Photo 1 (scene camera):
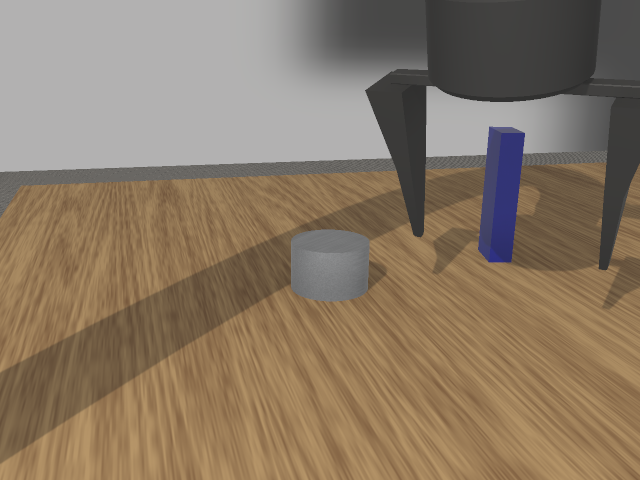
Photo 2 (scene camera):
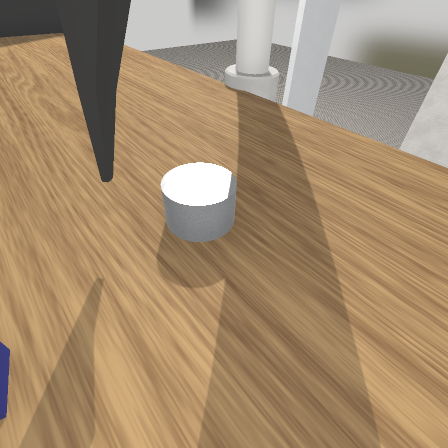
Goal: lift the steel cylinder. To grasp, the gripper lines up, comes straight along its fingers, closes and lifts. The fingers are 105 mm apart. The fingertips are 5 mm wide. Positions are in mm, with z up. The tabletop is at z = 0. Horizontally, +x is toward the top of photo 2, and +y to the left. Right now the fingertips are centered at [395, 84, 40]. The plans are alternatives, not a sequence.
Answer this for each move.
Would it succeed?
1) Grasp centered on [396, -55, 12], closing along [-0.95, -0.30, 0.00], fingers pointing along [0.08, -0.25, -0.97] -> No
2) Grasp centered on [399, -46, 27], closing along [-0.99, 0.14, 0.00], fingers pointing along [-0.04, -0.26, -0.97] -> No
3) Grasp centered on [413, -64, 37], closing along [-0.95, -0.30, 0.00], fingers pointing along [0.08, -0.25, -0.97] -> No
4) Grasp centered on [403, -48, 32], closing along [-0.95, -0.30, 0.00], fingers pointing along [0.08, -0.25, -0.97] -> No
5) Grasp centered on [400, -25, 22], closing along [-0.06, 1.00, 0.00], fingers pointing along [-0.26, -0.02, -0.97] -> Yes
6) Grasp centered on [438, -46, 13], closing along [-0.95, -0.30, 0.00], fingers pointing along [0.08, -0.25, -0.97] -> No
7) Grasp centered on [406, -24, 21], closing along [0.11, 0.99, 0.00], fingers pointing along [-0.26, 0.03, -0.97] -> Yes
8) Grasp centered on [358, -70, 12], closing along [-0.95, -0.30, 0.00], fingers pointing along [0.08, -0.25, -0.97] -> No
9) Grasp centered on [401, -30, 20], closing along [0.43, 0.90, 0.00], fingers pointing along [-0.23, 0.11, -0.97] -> Yes
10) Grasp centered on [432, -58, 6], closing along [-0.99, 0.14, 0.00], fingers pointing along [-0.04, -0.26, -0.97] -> No
